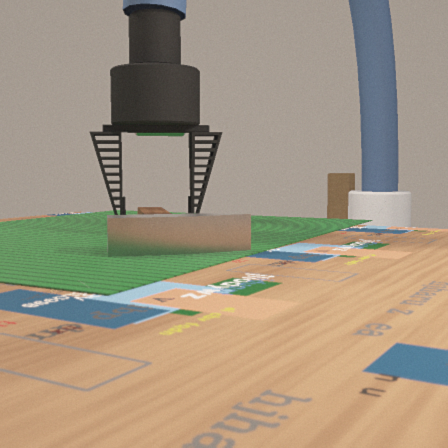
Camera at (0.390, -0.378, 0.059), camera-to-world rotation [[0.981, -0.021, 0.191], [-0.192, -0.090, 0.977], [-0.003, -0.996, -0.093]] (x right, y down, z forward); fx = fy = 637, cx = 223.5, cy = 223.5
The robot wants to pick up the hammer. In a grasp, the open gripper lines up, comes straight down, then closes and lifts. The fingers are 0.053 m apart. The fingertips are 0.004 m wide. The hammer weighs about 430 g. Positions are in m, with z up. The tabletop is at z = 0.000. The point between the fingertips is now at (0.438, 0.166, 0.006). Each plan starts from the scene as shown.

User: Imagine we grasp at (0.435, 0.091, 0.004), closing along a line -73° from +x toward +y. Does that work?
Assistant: No

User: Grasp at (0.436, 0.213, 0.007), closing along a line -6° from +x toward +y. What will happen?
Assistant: It swings in the fingers, since they grip too far from its center of mass.

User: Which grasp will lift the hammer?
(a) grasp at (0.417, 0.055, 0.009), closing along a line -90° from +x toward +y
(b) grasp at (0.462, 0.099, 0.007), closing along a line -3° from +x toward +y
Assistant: (a)

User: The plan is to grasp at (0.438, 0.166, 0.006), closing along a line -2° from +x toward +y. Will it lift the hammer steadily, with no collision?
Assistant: No.

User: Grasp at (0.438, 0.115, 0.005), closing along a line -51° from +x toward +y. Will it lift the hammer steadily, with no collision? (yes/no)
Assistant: no

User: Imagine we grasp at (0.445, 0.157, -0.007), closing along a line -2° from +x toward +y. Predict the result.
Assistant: A finger hits the table on the way in.
